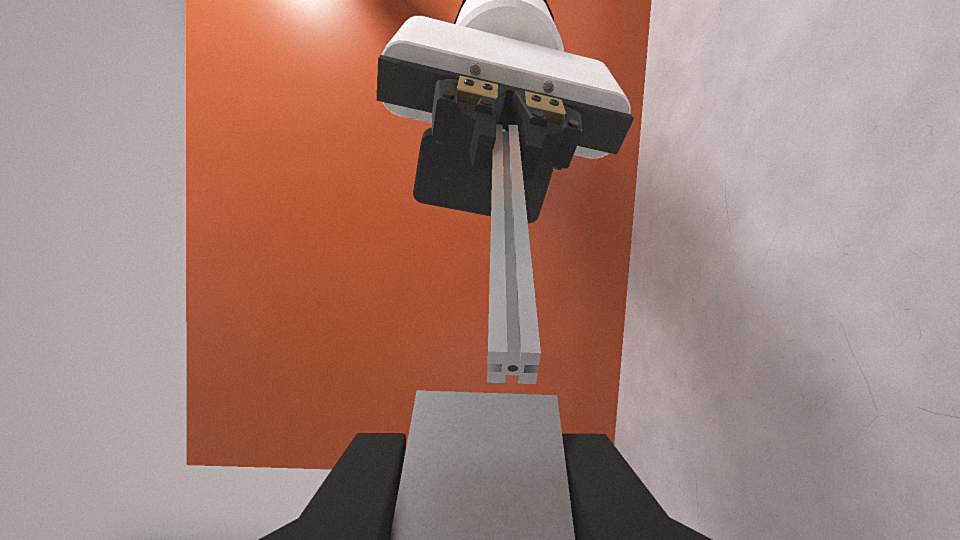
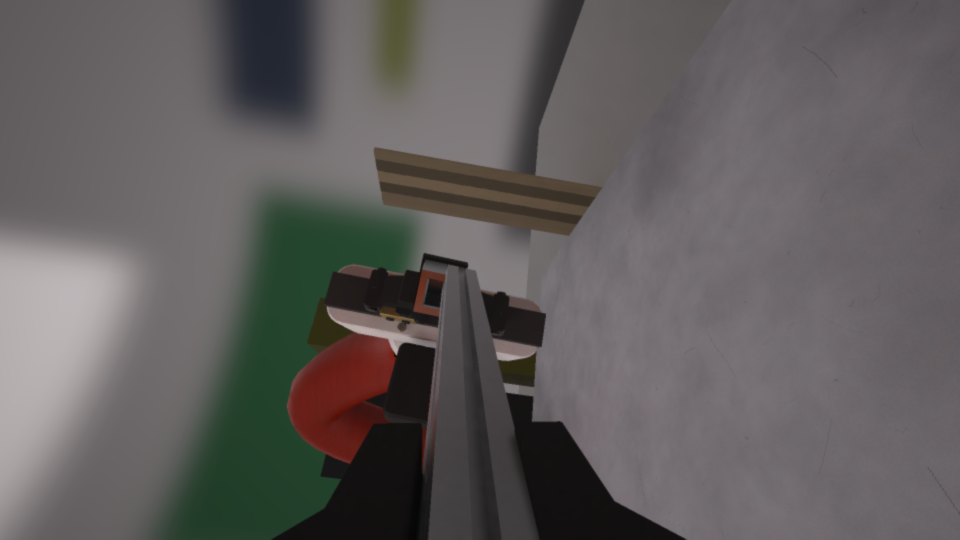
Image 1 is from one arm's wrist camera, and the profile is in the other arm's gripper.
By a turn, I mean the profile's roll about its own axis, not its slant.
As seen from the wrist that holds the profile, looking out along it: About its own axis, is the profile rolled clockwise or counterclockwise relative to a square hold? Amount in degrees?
12 degrees clockwise
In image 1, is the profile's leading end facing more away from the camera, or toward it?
Toward
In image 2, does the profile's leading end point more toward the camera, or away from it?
Away
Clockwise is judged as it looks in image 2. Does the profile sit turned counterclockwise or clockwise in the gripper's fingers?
Clockwise
